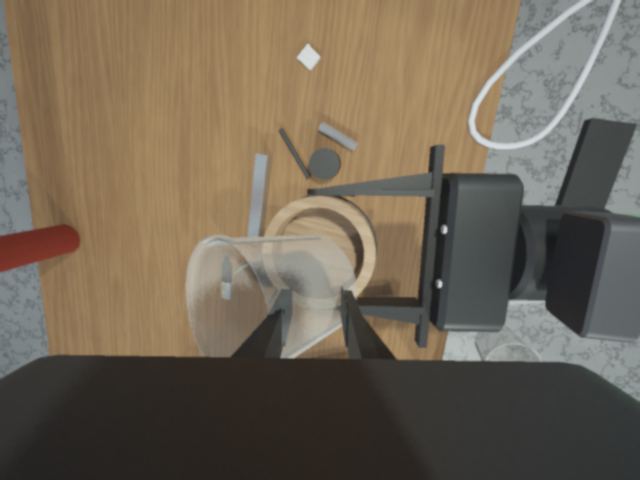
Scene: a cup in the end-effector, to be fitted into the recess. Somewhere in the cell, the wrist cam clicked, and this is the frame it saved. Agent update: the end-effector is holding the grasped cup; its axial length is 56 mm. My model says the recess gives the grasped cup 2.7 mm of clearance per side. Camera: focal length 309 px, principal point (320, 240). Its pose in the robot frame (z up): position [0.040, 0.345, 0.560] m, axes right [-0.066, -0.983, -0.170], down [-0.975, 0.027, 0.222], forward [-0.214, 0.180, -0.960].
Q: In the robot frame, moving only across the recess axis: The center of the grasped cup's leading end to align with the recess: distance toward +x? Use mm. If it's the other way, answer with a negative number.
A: +11

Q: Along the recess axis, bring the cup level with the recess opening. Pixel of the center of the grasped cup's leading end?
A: (323, 271)

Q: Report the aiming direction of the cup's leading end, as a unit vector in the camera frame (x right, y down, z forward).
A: [0.66, -0.11, 0.74]

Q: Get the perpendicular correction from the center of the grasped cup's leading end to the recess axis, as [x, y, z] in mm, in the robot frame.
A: [10.6, 3.1, -0.7]

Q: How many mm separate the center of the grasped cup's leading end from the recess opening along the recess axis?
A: Hard to tell from nearly end-on: probably 12 to 32 mm. A side view would help.

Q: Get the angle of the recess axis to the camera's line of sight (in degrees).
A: 15

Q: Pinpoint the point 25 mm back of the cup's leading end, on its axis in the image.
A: (281, 294)

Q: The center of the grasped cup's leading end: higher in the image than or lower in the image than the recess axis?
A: Lower

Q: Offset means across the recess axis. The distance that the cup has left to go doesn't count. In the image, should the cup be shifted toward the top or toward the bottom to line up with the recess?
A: Toward the top

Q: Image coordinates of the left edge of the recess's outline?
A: (272, 252)

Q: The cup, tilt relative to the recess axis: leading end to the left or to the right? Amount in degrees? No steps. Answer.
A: 33° right

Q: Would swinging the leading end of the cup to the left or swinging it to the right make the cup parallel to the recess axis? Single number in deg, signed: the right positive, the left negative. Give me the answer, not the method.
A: -33

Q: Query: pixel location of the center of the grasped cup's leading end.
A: (317, 282)
